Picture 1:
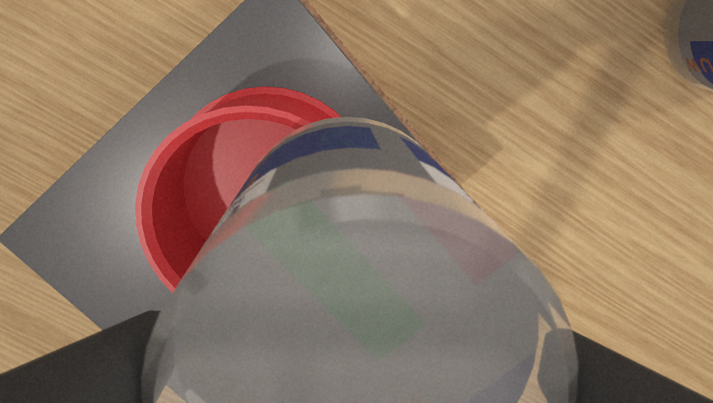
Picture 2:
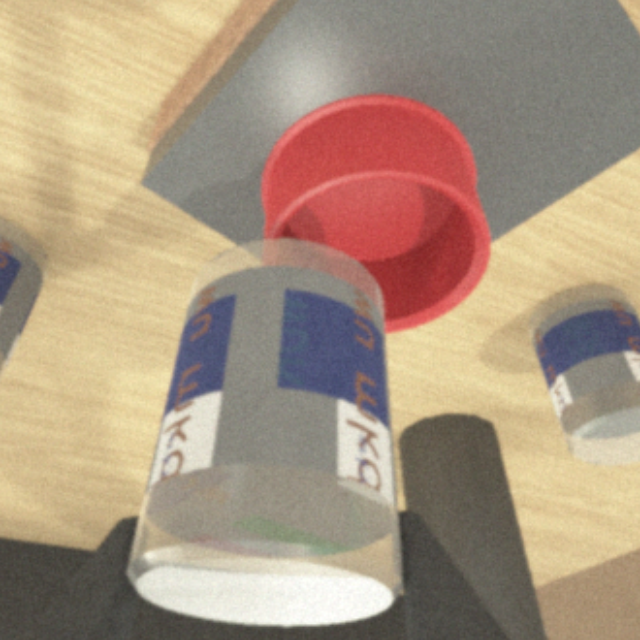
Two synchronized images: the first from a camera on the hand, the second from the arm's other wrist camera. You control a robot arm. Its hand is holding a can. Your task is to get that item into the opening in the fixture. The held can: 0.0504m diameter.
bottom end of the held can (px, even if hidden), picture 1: x=347, y=220
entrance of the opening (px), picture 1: x=254, y=223
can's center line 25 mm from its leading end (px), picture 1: x=350, y=259
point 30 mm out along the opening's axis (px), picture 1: x=228, y=273
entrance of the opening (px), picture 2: x=375, y=265
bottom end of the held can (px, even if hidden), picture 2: x=287, y=302
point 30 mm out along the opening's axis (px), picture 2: x=385, y=356
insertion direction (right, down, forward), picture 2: [0.00, -0.73, 0.68]
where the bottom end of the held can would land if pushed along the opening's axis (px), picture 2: x=288, y=281
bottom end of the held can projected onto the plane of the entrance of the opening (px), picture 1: x=347, y=210
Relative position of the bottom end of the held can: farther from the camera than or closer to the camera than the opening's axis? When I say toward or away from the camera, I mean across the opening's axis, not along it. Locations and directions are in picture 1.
closer
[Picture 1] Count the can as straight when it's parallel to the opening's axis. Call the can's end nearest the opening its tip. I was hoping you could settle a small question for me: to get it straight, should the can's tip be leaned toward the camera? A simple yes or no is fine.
Yes
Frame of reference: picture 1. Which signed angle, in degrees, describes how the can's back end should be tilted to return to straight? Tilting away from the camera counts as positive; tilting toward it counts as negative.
+2°
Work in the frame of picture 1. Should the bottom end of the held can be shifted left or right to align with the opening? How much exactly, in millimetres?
22.1 mm left
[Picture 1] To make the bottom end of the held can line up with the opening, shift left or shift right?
left
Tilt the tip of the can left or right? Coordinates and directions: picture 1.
Right
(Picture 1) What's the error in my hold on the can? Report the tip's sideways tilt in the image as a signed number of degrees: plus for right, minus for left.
-2°
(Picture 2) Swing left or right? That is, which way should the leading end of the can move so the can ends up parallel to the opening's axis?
left
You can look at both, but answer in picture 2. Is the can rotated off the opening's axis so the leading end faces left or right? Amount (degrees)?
2° right
